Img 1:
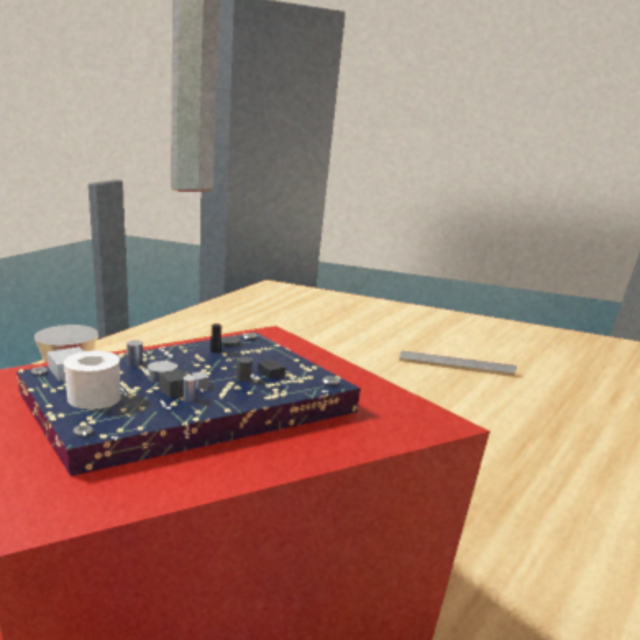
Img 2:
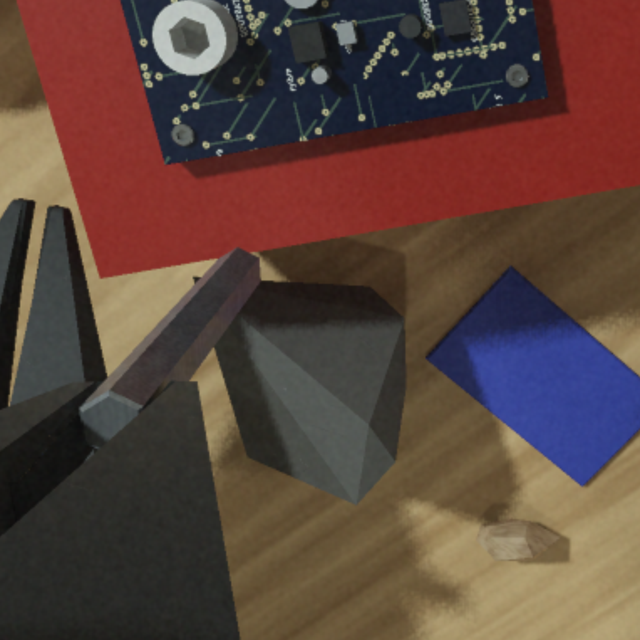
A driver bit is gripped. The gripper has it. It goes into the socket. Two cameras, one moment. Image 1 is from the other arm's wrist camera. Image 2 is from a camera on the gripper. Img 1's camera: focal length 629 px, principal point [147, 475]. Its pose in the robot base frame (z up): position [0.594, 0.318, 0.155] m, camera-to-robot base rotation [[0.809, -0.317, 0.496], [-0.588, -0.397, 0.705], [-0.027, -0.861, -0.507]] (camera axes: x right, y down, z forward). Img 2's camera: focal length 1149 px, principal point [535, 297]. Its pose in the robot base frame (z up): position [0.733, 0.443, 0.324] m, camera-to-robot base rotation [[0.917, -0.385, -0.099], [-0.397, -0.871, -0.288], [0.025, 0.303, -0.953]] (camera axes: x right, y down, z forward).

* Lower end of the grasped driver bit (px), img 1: [191, 191]
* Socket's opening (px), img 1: [91, 360]
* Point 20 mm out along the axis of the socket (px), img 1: [85, 279]
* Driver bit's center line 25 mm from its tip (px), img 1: [195, 18]
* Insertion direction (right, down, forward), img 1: [0.03, 0.86, 0.51]
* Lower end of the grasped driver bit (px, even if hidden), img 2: [240, 269]
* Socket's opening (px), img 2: [189, 38]
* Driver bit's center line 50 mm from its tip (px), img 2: [161, 365]
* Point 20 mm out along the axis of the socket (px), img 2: [159, 48]
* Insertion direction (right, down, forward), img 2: [-0.03, -0.30, 0.95]
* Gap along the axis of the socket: 41.5 mm
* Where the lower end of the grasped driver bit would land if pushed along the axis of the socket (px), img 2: [286, 210]
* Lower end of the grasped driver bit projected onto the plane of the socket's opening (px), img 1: [189, 406]
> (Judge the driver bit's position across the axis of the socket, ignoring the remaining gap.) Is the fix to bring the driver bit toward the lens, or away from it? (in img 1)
Away from the lens, 29.7 mm.
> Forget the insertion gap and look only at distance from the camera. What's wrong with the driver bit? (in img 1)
Too close to the camera.
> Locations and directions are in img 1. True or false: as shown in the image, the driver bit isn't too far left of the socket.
True
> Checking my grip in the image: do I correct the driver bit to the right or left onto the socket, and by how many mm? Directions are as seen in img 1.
Left, 22.1 mm
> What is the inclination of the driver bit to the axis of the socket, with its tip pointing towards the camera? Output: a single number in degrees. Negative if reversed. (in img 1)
3
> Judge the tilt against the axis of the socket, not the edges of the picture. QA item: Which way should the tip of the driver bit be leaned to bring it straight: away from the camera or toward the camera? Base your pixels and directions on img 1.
The tip should be leaned 3° away from the camera.
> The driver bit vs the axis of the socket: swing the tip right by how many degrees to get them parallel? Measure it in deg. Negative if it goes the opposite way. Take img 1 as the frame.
1
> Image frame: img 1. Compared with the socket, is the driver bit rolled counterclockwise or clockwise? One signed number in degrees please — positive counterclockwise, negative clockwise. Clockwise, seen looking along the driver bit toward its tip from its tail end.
-9
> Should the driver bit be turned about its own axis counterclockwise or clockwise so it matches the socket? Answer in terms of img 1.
Counterclockwise
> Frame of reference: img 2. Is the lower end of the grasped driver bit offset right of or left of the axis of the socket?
Right
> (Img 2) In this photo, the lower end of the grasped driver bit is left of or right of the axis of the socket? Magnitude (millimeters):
Right, 16.0 mm
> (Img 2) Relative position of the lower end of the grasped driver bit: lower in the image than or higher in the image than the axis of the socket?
Lower
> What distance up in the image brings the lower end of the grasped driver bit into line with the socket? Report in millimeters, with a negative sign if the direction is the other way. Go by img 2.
33.4
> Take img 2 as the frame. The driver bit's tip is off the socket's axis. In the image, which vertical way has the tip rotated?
Down
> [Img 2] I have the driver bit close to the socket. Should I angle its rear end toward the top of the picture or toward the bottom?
Bottom
